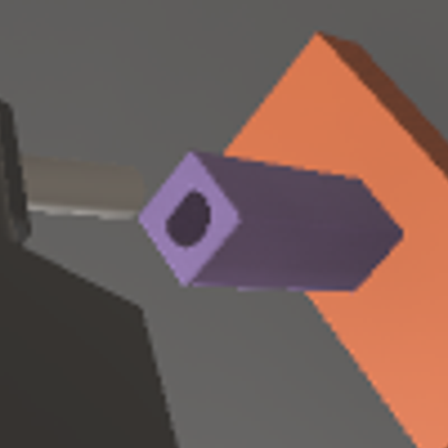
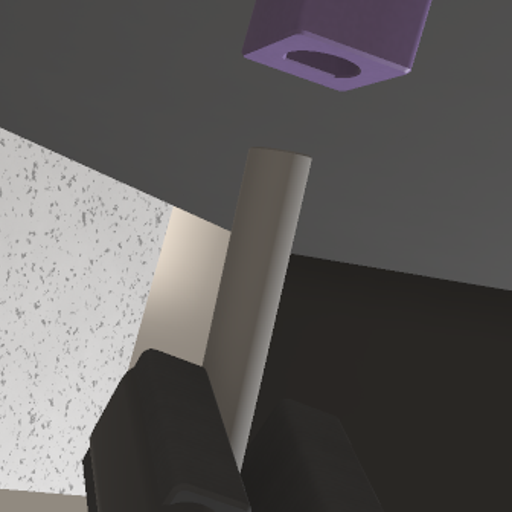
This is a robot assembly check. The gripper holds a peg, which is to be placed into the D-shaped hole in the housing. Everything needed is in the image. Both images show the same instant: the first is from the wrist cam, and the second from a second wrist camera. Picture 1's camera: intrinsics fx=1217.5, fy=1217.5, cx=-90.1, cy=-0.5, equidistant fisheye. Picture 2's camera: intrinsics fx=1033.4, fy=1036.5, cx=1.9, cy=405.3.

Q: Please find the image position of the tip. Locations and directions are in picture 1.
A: (129,192)

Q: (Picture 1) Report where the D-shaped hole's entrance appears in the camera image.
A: (187,217)

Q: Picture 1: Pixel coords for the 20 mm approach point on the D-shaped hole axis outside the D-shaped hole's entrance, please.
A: (95,206)

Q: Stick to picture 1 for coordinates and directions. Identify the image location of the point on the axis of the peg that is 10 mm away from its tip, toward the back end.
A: (75,186)

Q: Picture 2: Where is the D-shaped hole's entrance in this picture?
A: (321,64)

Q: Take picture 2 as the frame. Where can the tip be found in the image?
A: (280,151)

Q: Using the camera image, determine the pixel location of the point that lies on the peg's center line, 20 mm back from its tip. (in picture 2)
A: (245,309)

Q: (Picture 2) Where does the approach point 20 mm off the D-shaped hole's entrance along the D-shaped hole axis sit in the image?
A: (274,227)

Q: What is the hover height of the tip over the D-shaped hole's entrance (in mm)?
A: 10.3

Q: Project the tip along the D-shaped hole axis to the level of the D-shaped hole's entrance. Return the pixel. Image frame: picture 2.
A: (304,70)

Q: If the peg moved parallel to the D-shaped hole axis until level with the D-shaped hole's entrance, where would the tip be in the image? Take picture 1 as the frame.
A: (174,198)

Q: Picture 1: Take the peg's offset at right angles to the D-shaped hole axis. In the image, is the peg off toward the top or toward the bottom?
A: Top

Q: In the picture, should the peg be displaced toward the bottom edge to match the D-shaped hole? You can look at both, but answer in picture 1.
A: Yes

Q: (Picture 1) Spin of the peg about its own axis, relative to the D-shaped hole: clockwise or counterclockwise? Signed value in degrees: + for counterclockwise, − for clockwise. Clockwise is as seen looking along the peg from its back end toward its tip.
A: 1

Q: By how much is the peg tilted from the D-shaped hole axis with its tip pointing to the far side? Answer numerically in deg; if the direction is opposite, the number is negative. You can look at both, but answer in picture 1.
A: -8

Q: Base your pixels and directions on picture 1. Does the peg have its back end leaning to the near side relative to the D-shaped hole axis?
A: no

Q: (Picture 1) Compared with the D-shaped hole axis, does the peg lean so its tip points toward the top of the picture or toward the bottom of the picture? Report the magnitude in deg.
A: 2° up

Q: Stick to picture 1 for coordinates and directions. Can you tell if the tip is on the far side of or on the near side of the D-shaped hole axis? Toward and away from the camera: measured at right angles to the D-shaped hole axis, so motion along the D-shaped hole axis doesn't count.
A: far side

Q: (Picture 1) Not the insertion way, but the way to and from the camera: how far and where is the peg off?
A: 3.1 mm too far from the camera

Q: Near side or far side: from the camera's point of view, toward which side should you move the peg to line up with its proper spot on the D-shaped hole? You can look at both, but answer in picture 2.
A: Near side

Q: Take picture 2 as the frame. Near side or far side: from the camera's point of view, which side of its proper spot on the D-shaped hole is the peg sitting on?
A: Far side
